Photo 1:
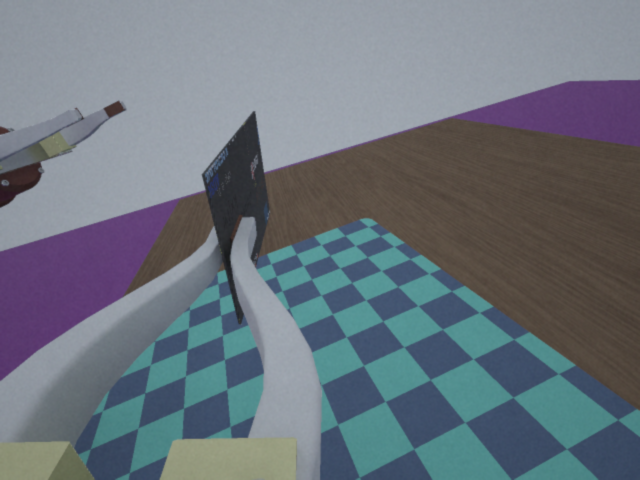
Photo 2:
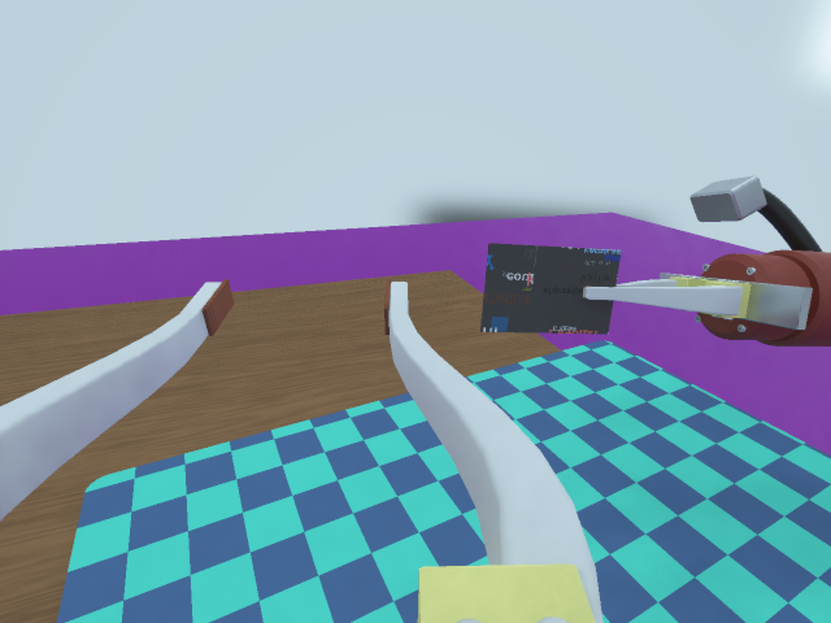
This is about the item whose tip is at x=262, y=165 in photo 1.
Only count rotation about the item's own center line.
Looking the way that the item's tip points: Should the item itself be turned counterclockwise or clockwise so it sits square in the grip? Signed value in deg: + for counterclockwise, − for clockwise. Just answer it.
-4
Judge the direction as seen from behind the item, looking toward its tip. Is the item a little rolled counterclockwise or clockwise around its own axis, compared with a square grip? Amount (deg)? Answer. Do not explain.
4 degrees counterclockwise
